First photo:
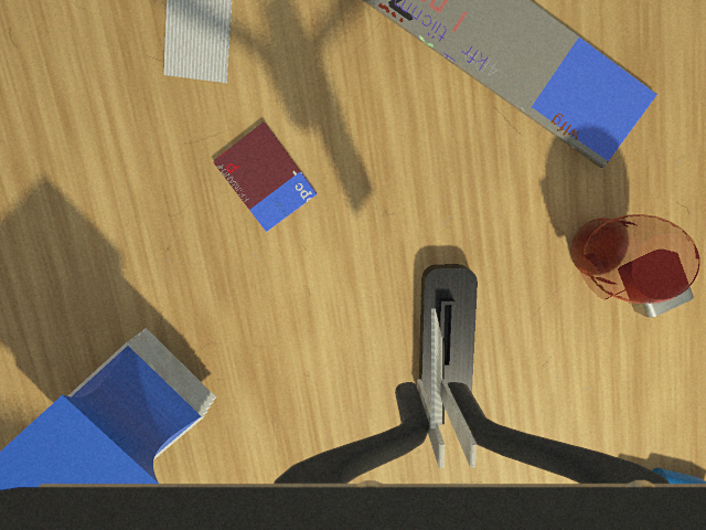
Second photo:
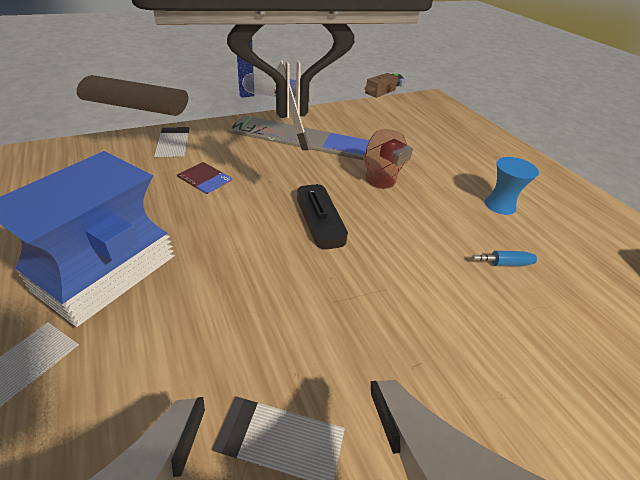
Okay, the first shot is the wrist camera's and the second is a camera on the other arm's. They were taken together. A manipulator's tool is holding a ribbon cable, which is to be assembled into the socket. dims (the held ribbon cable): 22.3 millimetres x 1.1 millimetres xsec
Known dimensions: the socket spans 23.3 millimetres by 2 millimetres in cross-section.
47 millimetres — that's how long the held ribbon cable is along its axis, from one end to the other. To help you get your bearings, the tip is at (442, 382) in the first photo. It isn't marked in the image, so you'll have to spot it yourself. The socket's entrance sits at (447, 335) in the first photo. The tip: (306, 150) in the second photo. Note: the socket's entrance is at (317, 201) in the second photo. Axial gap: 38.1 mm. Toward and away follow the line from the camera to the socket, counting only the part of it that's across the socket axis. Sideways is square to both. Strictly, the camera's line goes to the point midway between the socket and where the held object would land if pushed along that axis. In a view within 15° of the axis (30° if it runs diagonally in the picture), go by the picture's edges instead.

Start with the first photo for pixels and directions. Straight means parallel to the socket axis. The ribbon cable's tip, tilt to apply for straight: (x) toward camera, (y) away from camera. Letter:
x
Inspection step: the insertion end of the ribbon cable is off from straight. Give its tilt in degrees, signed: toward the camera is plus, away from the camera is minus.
-33°
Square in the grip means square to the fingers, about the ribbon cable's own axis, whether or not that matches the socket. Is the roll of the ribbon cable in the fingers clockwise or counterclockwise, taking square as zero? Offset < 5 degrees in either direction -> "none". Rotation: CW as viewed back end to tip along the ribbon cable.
none
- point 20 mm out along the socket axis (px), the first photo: (460, 357)
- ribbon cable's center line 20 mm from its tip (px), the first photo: (439, 377)
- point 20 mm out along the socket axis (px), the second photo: (319, 175)
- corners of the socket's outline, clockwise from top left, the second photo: (311, 191), (313, 191), (324, 212), (321, 212)
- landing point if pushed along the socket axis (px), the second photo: (303, 203)
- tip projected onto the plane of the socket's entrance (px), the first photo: (422, 336)
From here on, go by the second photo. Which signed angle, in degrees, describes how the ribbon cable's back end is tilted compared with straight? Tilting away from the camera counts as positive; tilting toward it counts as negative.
+25°
